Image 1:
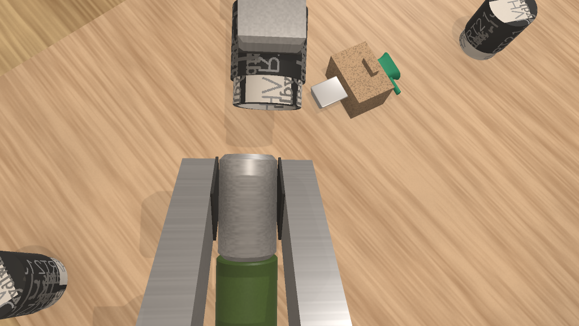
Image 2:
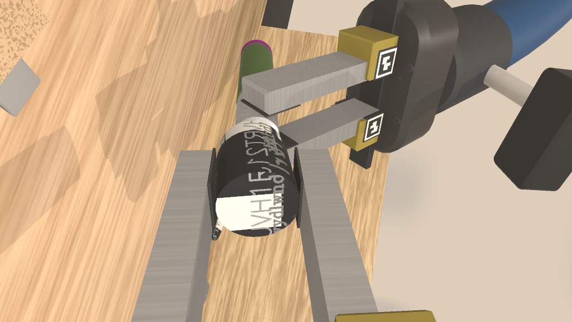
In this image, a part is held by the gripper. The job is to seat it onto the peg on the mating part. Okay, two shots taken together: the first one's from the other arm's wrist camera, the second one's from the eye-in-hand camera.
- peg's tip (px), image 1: [248, 154]

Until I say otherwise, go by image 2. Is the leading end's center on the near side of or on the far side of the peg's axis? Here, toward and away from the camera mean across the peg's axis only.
near side

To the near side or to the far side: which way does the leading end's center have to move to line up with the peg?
far side
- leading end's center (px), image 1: [267, 107]
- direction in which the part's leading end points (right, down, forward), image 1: [-0.04, 1.00, 0.05]

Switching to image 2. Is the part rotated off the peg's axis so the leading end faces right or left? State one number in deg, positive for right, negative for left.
-5

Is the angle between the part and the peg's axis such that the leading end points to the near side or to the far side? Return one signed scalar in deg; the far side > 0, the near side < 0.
+1
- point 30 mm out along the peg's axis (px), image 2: [257, 177]
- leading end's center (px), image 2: [251, 148]
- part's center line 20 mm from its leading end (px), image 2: [254, 176]
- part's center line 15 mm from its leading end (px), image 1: [268, 68]
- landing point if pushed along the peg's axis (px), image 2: [251, 126]
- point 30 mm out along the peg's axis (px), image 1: [249, 76]
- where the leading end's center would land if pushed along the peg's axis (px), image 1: [266, 155]
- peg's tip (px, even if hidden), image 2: [256, 139]

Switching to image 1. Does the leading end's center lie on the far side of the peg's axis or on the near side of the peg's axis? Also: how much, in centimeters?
far side, 0.25 cm

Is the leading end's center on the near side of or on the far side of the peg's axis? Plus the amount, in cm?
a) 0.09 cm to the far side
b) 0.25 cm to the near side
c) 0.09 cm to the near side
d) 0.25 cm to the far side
d
